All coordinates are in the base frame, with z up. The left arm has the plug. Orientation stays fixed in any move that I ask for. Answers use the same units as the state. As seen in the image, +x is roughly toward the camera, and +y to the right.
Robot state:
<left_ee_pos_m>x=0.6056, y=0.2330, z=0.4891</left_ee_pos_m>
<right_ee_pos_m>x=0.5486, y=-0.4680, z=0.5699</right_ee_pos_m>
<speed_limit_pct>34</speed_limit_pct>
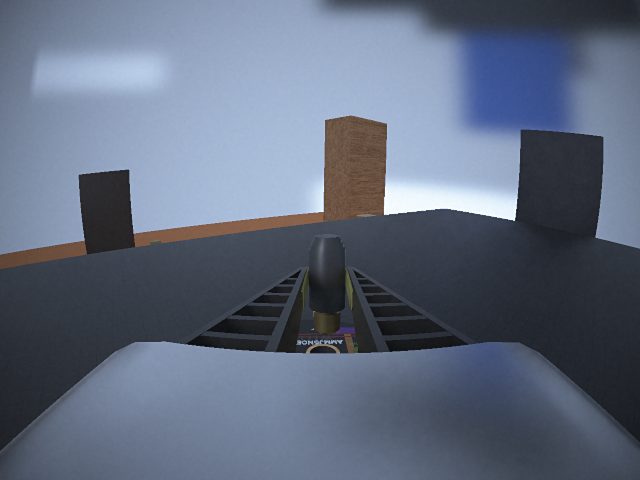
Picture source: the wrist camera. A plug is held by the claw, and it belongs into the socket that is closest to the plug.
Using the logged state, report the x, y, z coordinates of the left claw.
x=0.6056, y=0.2330, z=0.4891

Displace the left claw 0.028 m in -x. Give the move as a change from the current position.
x=-0.0280, y=0.0000, z=0.0000
